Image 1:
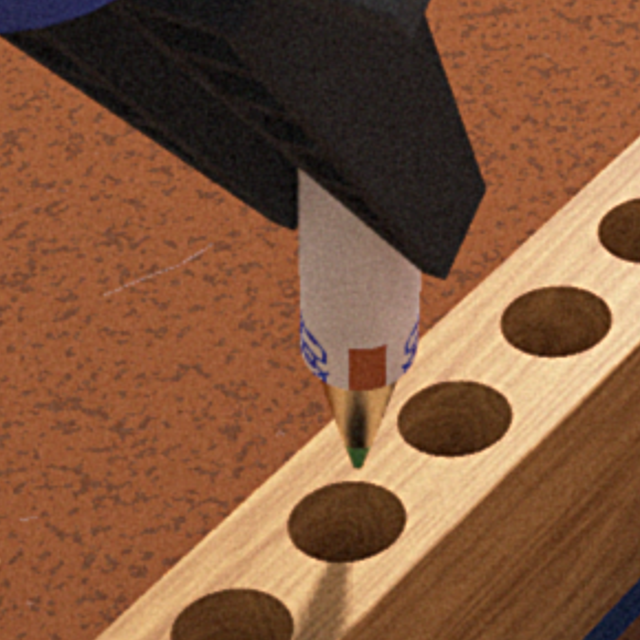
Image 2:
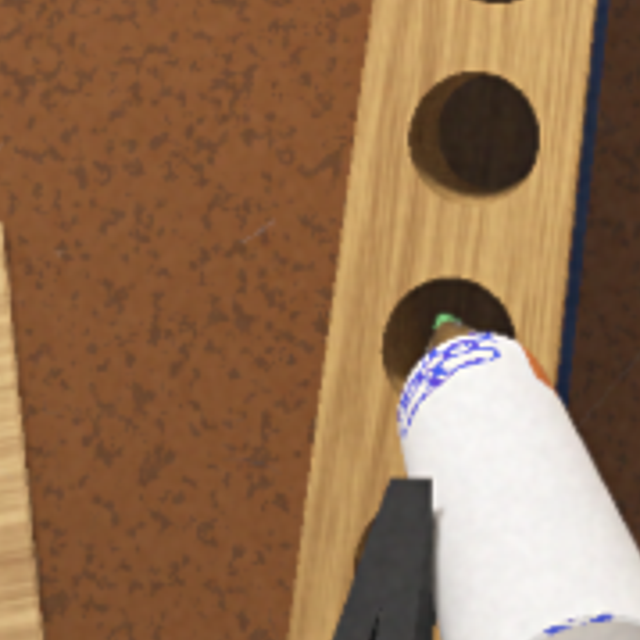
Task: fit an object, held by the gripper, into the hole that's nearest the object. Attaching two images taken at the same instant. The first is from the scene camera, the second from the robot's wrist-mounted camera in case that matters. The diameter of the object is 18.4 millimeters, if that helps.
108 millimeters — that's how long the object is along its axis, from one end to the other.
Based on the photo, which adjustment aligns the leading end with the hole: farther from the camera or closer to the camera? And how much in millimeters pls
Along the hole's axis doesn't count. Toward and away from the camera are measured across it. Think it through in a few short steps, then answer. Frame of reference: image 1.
Leading end at (357, 464), hole at (346, 521)
Gap along the axis ≈ 8.5 mm
Pushed straight in, it lands at (362, 502)
Its miss has a component of 16.6 px farther from the camera
Scale that way ≈ 4.07 px/mm
Offset = 16.6 / 4.07 = 4.1 mm
Answer: 4.1 mm closer

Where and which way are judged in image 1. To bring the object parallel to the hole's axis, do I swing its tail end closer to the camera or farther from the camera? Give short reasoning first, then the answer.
Leading end at (357, 464)
50 mm back along its center line: (360, 283)
If it were straight, that would be at (325, 228)
The difference has a component of 50.8 px closer to the camera
At about 4.04 px/mm, that's 50.8 / 4.04 = 12.6 mm
Its tail end leans asin(12.6 / 50) = 15° that way, so its leading end points farther from the camera
Answer: farther

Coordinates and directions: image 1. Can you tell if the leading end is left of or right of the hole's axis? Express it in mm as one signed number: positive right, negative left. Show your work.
Leading end at (357, 464), hole at (346, 521)
Gap along the axis ≈ 8.5 mm
Pushed straight in, it lands at (362, 502)
Its miss has a component of 18.4 px right
Scale that way ≈ 6.05 px/mm
Offset = 18.4 / 6.05 = 3.0 mm
Answer: 3.0

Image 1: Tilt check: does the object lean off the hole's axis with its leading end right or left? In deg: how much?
5 deg left
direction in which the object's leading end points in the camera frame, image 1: [-0.10, 0.56, 0.83]
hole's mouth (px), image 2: (449, 347)
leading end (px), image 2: (443, 320)
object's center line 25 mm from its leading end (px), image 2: (466, 384)
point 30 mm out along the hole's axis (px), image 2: (425, 390)
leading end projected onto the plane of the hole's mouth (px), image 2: (450, 311)
